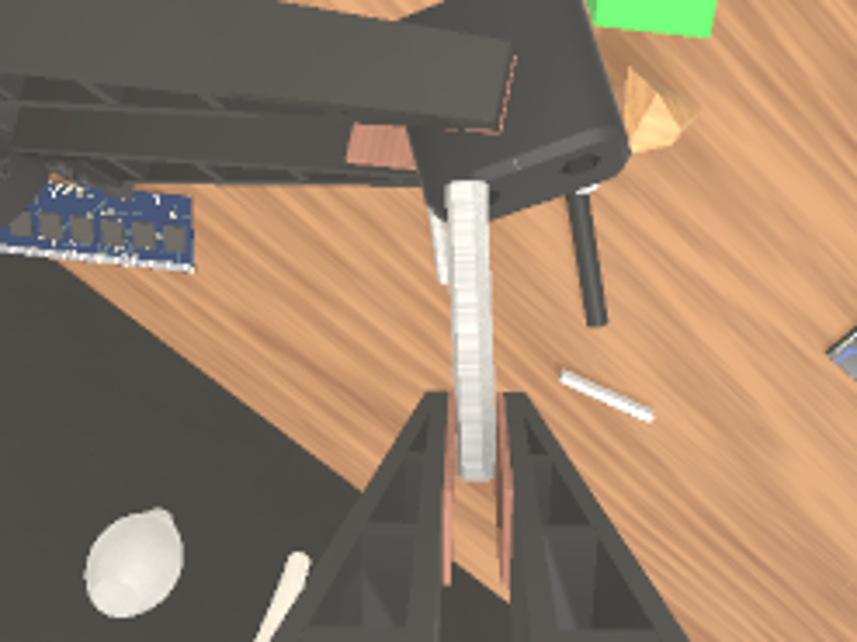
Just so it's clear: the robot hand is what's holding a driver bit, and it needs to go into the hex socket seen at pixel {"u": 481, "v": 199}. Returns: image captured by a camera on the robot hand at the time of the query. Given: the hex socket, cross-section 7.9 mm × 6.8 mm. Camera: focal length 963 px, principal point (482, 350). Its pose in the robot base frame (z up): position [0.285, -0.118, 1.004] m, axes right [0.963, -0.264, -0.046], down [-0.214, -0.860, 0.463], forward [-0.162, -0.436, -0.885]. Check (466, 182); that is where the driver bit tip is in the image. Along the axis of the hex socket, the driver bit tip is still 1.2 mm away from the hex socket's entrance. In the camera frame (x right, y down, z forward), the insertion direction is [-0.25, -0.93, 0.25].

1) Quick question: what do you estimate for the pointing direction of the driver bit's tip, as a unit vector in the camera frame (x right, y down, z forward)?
[-0.04, -1.00, -0.05]
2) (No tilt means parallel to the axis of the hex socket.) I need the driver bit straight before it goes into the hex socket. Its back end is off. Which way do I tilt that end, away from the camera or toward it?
Toward the camera.
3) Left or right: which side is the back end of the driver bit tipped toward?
Left
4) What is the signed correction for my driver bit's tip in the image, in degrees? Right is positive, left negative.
-14°
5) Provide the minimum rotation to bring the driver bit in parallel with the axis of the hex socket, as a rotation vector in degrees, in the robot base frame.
[-15, 9, 13]
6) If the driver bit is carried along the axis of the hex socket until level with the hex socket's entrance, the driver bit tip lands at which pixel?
(464, 176)
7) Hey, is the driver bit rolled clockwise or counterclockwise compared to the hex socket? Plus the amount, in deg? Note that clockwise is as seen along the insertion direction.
Hard to tell from this view: probably between 26° clockwise and 13° counterclockwise. A closer look or another angle would help.
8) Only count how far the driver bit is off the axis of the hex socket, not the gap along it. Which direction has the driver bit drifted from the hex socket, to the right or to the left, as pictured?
It has drifted to the left.
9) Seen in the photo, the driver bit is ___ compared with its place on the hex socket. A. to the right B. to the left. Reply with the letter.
B
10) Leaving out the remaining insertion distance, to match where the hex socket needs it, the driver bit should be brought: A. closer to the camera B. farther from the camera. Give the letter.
B
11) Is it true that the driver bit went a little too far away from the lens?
No
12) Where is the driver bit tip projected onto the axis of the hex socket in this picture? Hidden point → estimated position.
(482, 205)
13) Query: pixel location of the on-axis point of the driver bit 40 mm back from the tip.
(475, 421)
